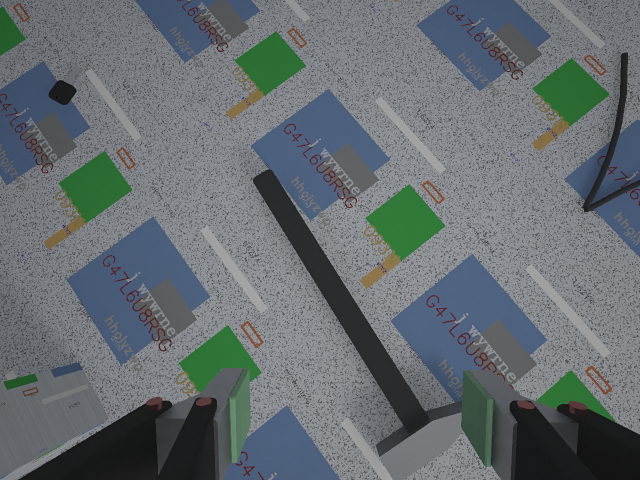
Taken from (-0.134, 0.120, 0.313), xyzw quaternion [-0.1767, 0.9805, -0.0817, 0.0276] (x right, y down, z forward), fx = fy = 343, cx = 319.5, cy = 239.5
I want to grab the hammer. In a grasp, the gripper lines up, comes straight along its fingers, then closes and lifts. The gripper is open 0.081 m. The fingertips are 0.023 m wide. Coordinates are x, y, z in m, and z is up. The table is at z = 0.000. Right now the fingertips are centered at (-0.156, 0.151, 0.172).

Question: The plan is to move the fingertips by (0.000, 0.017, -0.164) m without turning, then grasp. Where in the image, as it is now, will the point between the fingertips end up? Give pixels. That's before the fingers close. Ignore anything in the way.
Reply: (333, 363)

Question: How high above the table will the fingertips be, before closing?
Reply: 0.008 m

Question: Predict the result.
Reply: A finger hits the hammer on the way in.

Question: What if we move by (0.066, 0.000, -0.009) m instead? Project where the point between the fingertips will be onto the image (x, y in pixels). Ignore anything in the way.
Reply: (206, 332)

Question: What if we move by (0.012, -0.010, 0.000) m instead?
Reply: (334, 361)

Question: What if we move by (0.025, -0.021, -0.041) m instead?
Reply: (317, 316)

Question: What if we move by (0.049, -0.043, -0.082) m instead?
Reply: (296, 268)

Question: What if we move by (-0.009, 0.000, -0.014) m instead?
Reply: (372, 396)

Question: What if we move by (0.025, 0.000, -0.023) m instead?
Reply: (299, 362)

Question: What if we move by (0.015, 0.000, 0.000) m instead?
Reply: (317, 382)

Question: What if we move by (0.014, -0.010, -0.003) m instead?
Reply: (331, 357)
